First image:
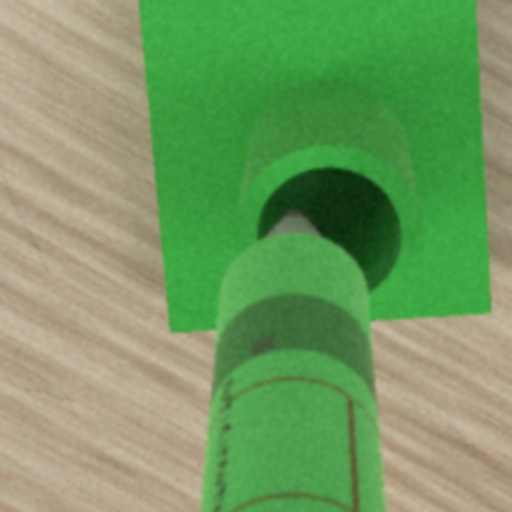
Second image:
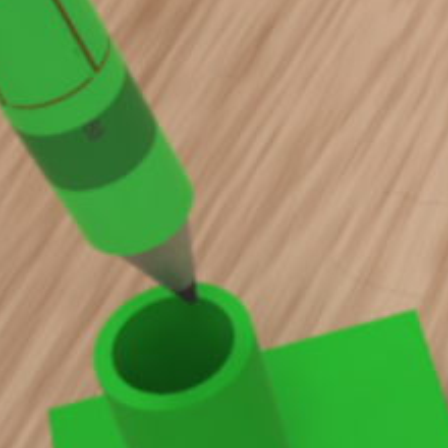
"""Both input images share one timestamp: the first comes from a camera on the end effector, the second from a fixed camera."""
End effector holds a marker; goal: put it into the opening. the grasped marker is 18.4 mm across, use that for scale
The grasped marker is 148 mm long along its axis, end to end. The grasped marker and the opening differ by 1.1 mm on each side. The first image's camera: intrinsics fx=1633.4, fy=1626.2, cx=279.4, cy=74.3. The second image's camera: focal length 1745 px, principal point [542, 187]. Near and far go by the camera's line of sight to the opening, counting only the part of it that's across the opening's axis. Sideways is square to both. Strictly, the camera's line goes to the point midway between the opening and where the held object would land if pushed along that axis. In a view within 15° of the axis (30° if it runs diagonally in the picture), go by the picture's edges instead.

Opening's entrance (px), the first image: [329, 236]
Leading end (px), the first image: [294, 214]
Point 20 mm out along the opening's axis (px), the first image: [329, 283]
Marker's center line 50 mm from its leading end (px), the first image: [293, 408]
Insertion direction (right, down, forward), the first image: [0.03, -0.21, 0.98]
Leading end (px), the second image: [192, 299]
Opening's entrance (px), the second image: [173, 343]
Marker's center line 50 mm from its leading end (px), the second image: [72, 100]
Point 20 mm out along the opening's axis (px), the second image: [145, 267]
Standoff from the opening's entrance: 4.4 mm
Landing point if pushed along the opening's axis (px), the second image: [197, 315]
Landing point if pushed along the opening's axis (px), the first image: [294, 205]
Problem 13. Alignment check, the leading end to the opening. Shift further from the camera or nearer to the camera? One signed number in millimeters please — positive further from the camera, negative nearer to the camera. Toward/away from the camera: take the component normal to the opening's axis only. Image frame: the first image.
4.5
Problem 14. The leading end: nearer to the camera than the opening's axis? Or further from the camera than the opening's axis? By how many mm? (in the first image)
Nearer, 4.5 mm
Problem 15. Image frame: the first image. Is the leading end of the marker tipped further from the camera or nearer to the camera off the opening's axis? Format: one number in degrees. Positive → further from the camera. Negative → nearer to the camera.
-8
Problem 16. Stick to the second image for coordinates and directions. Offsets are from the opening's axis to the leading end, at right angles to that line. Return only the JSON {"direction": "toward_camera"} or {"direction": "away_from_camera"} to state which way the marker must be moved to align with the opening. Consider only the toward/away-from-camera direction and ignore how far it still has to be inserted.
{"direction": "toward_camera"}
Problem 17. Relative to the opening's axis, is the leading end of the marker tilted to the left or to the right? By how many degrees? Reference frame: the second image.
Right, 8 deg
